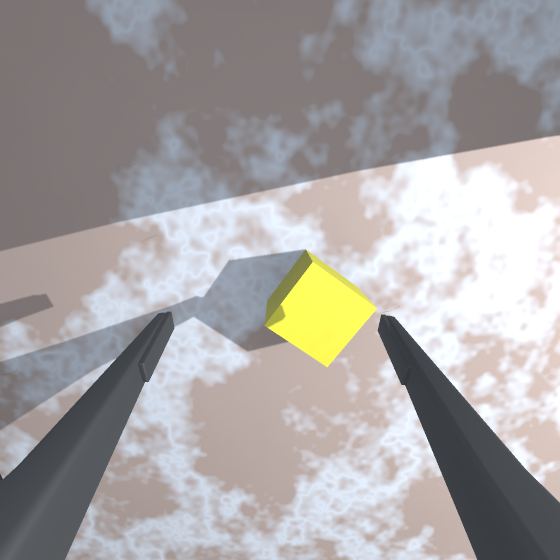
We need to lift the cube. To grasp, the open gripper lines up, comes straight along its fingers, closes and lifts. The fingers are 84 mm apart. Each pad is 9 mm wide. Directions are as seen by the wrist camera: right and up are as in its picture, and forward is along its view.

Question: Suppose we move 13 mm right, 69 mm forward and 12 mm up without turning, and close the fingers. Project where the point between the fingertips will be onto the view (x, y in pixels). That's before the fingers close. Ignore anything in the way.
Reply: [298, 287]

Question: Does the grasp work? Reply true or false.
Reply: true

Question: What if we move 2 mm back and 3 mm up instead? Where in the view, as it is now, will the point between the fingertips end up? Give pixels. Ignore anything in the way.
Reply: [276, 313]

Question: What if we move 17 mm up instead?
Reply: [276, 280]

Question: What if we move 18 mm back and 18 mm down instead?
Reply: [275, 377]

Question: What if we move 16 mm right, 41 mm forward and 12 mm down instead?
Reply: [306, 332]

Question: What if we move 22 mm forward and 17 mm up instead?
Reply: [277, 278]

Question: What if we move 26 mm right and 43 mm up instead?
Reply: [340, 215]

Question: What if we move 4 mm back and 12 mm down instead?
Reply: [276, 351]

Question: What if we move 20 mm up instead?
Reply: [276, 271]
